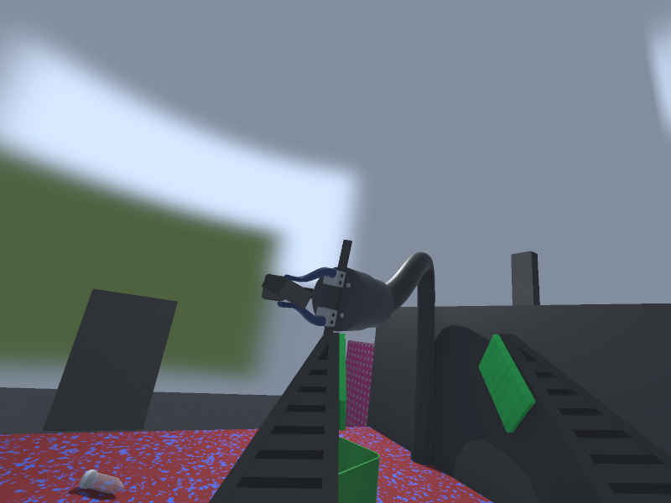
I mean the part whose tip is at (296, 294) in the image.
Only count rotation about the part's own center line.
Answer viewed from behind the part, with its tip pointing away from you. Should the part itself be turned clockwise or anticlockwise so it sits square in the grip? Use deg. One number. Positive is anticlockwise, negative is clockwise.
-18

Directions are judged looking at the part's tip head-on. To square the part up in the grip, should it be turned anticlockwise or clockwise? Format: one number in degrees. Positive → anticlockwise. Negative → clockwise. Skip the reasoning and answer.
+18

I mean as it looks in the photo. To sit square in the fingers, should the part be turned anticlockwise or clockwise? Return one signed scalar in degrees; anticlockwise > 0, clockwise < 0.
+18
